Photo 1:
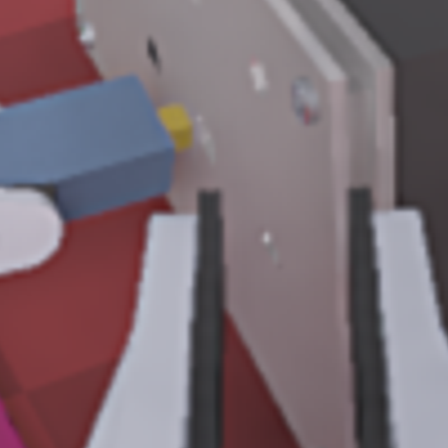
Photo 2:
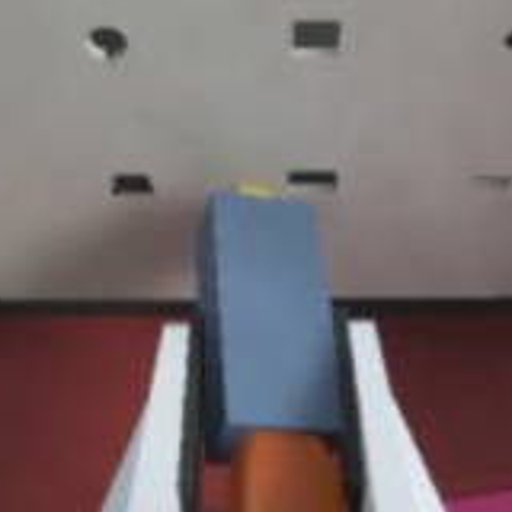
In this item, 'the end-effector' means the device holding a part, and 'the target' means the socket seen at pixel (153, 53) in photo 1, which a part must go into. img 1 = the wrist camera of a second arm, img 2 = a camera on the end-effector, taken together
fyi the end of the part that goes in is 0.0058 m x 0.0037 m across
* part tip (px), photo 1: (186, 122)
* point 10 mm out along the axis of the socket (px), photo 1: (87, 69)
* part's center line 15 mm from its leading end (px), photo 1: (84, 151)
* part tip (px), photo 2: (250, 194)
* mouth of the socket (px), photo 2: (132, 184)
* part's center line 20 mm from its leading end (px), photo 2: (262, 312)
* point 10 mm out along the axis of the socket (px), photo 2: (124, 241)
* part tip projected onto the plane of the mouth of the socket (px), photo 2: (250, 192)
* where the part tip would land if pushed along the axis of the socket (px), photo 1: (188, 122)

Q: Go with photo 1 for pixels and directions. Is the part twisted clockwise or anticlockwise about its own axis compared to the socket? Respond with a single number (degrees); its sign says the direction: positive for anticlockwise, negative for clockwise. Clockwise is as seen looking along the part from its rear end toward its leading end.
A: -18

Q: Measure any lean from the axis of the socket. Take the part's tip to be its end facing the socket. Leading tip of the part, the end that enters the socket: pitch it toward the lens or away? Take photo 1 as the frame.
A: Toward the lens

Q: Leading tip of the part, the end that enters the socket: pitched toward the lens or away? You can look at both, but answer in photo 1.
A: Away

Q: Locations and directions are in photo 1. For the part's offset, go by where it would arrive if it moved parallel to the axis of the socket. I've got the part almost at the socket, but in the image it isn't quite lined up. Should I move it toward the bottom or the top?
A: top

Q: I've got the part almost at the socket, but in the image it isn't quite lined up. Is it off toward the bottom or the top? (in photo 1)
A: bottom

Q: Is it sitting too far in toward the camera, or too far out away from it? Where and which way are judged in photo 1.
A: Too far in toward the camera
